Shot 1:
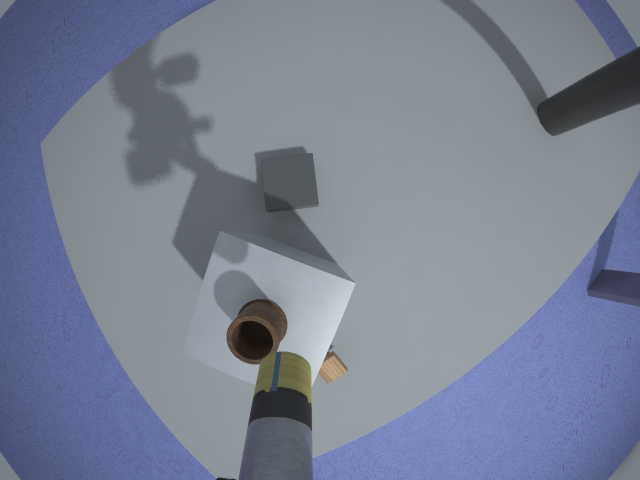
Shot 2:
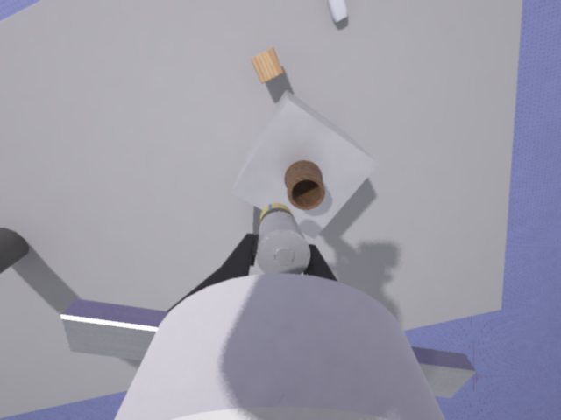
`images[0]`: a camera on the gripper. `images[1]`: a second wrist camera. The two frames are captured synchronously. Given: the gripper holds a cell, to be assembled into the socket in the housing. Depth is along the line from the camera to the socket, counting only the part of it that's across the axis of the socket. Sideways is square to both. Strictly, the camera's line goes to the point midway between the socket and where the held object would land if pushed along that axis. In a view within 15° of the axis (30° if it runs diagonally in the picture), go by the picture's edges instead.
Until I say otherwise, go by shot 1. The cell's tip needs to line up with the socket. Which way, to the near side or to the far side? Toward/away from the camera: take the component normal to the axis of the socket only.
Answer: Far side
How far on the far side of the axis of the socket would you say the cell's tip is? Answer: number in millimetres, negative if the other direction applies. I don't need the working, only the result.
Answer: -12
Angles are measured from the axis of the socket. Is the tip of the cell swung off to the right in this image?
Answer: No.
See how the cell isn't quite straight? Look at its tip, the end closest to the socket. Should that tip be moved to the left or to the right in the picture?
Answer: Right
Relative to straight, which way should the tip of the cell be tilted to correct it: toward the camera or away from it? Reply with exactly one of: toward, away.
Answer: away
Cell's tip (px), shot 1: (285, 369)
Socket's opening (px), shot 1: (251, 340)
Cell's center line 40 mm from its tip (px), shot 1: (277, 456)
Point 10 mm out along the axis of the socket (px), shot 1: (248, 347)
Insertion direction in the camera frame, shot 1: [-0.03, -0.01, 1.00]
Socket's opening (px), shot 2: (306, 193)
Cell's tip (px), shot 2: (276, 218)
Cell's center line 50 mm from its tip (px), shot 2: (280, 240)
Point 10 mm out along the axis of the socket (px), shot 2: (307, 199)
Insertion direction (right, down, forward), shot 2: [0.00, -0.47, 0.88]
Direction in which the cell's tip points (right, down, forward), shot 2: [-0.06, -0.17, 0.98]
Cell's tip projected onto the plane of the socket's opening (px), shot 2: (277, 192)
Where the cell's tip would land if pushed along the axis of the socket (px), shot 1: (292, 335)
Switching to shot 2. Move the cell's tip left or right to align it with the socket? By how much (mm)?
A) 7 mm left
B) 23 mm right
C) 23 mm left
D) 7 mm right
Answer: B
